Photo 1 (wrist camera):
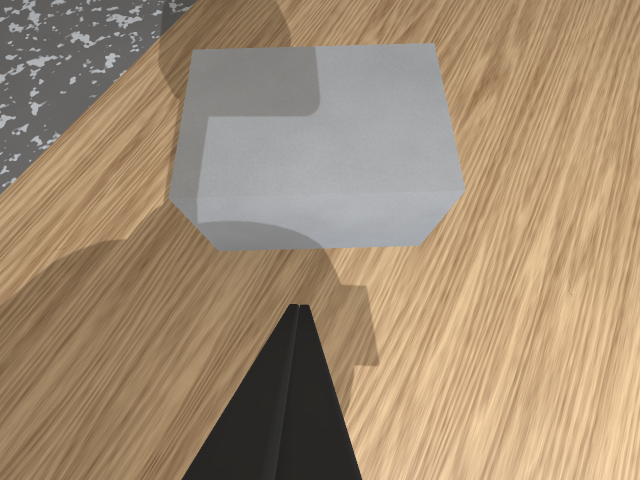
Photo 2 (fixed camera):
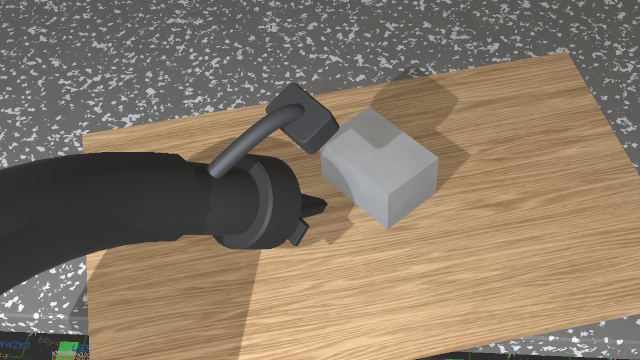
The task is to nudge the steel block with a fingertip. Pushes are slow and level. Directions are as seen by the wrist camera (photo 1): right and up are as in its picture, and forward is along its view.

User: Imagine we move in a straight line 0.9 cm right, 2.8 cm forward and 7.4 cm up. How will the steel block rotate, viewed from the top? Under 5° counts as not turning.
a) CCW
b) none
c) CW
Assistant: b

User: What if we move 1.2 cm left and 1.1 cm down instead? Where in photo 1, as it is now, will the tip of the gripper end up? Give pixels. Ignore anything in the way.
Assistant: [267, 342]

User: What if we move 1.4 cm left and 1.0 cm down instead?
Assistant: [262, 339]

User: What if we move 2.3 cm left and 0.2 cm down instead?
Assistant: [239, 319]

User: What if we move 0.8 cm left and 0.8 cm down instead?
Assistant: [279, 334]
